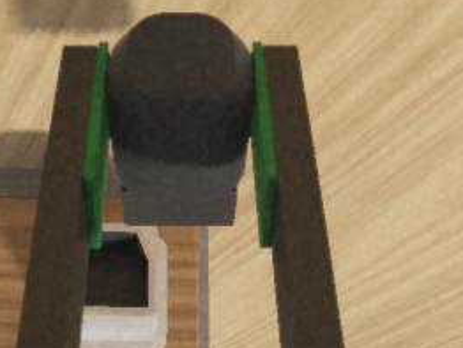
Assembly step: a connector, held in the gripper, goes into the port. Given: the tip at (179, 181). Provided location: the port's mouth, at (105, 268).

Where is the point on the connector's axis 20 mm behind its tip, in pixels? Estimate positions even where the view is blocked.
(180, 113)

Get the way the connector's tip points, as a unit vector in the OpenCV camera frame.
[-0.01, 0.64, 0.77]

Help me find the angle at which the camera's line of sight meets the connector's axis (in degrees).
26

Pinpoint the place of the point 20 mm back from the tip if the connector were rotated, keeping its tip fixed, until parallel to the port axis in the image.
(183, 122)

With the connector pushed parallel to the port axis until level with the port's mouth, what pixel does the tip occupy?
(172, 270)

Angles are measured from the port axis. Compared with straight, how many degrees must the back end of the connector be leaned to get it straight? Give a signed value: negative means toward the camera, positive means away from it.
-4°

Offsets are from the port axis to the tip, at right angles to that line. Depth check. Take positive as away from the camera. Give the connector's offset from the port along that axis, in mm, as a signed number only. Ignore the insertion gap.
-0.6

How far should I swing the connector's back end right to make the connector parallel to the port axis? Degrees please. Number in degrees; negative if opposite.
+1
